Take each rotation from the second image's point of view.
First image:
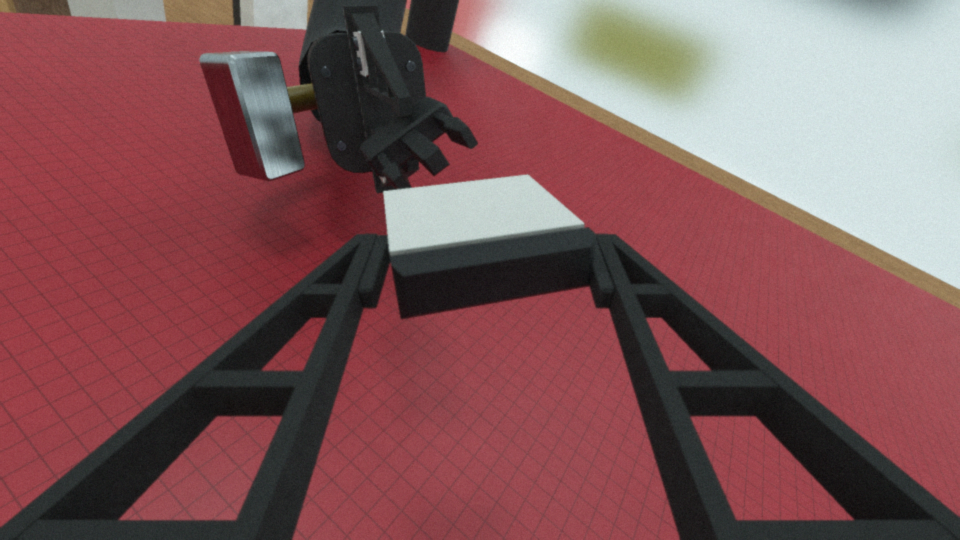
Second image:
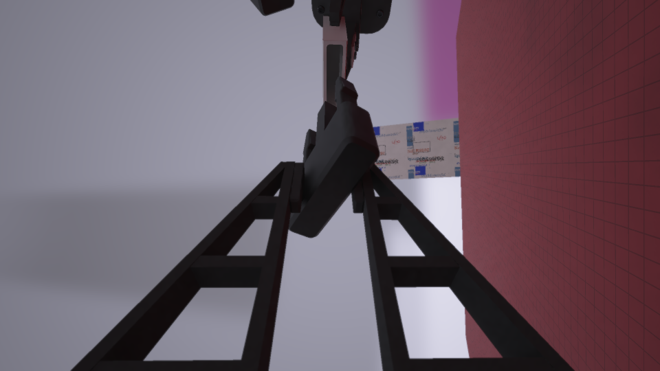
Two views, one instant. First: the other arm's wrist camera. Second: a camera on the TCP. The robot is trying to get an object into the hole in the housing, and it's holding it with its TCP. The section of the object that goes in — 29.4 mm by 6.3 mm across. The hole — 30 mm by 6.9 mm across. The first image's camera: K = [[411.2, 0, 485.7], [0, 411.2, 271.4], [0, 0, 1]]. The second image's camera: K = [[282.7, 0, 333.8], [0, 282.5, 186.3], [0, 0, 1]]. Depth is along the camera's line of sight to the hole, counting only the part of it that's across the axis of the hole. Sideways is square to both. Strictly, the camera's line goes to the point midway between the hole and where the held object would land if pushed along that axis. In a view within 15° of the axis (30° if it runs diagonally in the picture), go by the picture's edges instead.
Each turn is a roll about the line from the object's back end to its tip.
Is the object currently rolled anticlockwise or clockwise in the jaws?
clockwise

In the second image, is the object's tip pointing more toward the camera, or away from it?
away

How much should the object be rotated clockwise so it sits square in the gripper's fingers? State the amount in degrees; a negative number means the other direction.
-28.4
